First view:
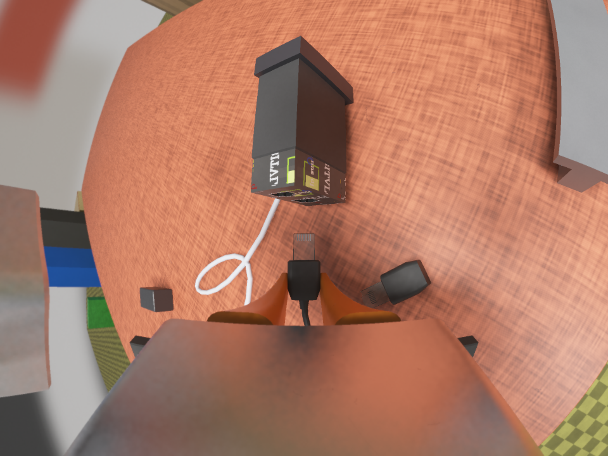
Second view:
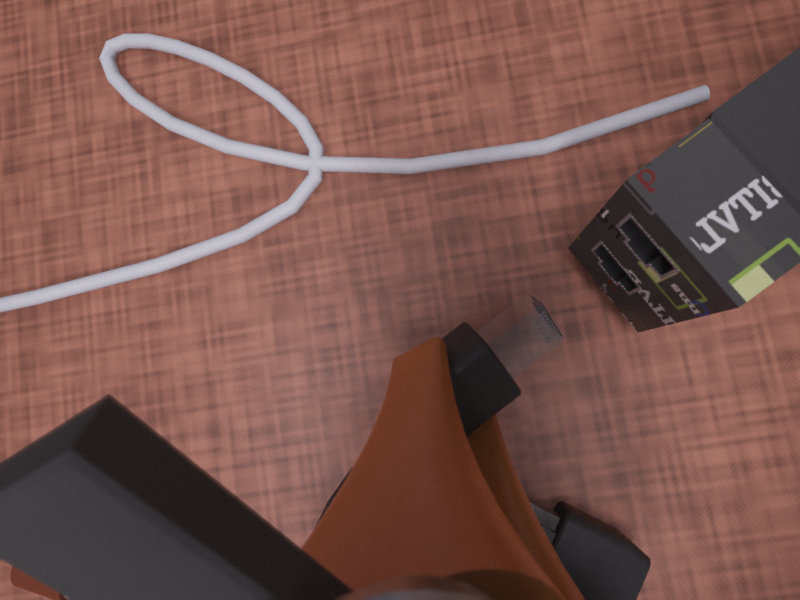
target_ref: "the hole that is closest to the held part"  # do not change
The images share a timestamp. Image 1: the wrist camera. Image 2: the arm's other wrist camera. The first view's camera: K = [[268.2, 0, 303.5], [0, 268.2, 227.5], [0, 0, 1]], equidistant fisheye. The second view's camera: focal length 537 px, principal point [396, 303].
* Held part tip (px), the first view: [304, 233]
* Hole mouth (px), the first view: [306, 200]
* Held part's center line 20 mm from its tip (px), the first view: [304, 269]
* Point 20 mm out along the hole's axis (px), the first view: [305, 235]
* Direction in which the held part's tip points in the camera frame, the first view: [0.00, -1.00, 0.08]
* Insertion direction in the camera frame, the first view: [0.02, -1.00, 0.08]
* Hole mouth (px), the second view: [615, 268]
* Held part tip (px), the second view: [546, 315]
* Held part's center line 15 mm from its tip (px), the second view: [493, 356]
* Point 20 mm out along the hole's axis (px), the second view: [543, 321]
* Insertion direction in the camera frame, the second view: [0.80, -0.60, -0.01]
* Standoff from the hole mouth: 19 mm
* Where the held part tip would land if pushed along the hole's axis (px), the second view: [613, 265]
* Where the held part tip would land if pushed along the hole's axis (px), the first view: [304, 200]
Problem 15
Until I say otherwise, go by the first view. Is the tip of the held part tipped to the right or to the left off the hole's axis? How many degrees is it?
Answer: 1.3 degrees left
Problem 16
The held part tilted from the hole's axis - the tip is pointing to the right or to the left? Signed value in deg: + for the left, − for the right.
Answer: 1.3
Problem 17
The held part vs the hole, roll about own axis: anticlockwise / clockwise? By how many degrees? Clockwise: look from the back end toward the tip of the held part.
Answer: 35.6 degrees clockwise
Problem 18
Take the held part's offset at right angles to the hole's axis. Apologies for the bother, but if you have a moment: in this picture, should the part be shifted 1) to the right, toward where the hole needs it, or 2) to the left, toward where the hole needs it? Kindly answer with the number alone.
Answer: 1
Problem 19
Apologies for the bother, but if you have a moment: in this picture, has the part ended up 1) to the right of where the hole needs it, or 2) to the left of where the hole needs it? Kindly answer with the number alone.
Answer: 2
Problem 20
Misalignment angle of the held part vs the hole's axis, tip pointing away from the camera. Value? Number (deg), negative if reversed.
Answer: 0.2
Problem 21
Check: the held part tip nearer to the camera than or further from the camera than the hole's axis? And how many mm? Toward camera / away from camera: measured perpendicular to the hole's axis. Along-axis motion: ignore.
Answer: 0 mm
